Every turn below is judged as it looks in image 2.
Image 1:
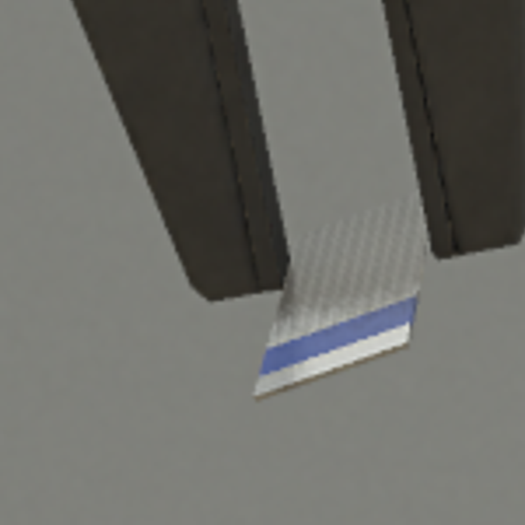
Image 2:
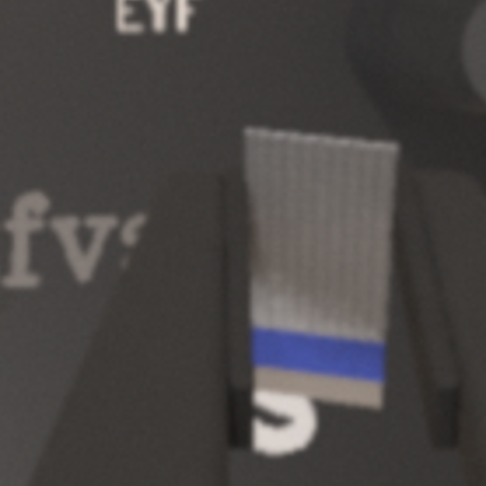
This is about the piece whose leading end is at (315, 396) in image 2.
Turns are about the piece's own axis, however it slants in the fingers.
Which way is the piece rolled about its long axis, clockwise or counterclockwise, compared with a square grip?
clockwise
